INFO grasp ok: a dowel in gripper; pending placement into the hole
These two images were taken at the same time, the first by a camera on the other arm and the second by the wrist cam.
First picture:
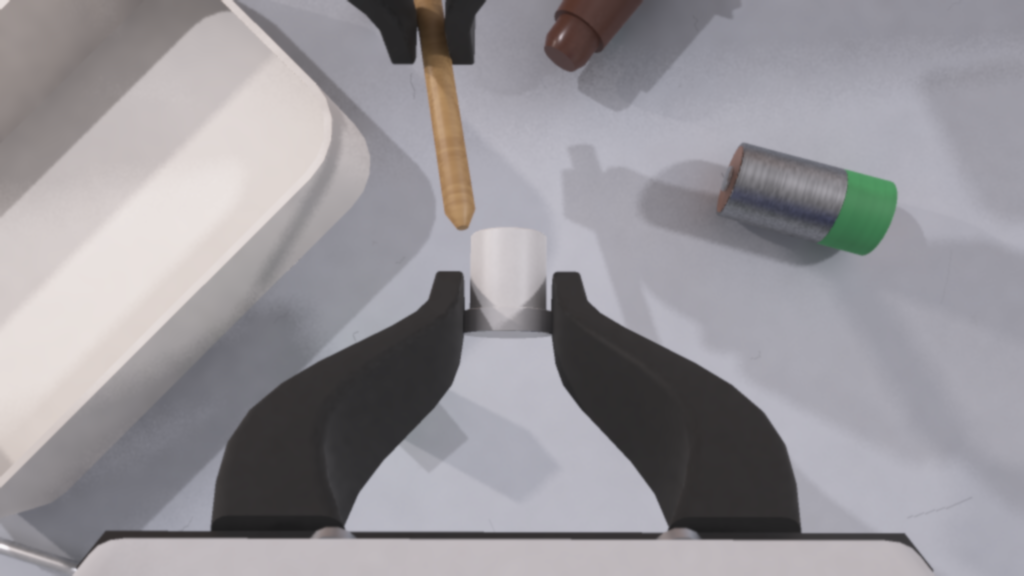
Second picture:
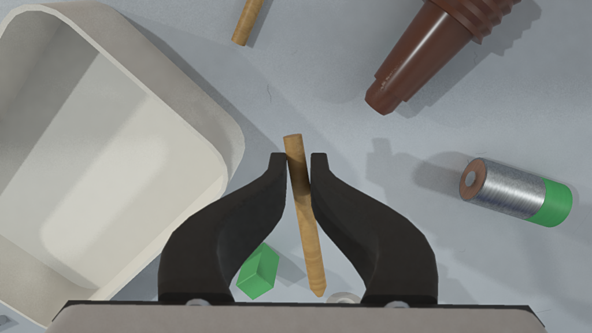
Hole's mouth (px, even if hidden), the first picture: x=508, y=236
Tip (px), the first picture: x=462, y=227
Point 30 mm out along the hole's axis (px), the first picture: x=510, y=119
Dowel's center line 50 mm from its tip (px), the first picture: x=437, y=62
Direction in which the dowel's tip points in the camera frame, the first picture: [0.16, 0.94, -0.31]
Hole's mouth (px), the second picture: x=345, y=305
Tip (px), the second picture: x=319, y=295
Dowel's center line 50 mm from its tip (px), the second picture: x=301, y=191
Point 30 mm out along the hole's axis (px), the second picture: x=349, y=250
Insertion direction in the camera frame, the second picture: [-0.01, 0.92, 0.39]
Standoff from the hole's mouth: 2.8 mm
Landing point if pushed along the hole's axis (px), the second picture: x=319, y=300
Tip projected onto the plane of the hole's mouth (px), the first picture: x=462, y=238
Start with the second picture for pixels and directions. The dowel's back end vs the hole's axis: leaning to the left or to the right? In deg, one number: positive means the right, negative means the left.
-11
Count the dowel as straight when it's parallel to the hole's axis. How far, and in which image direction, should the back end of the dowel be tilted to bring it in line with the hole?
11° to the right
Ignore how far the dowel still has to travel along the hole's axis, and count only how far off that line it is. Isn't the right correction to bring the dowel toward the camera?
Yes
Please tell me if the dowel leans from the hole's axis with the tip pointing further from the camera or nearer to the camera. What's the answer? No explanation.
Nearer
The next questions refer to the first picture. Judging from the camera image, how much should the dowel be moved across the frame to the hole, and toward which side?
11.4 mm toward the right
